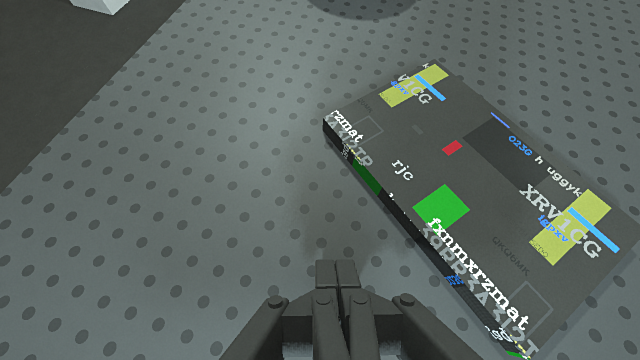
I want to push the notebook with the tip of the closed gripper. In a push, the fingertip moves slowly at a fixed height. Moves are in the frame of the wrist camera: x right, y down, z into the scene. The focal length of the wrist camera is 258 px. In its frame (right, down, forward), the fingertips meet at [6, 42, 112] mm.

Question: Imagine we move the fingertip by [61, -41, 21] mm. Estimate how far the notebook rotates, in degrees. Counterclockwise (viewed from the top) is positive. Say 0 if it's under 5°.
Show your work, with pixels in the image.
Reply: The push goes from [334, 277] to [450, 182].
In the image, it goes mostly right.
The center of mass is at [463, 173].
The push's line passes through the center of mass.
Pushing right, through the center of mass, slides it with almost no turn.
Answer: 0

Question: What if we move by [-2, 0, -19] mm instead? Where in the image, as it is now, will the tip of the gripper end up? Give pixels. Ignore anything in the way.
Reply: [331, 298]

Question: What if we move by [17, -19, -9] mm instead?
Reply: [379, 237]

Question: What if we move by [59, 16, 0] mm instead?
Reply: [470, 315]

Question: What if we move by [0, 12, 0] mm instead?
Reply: [334, 304]

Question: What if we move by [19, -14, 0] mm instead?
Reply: [378, 246]
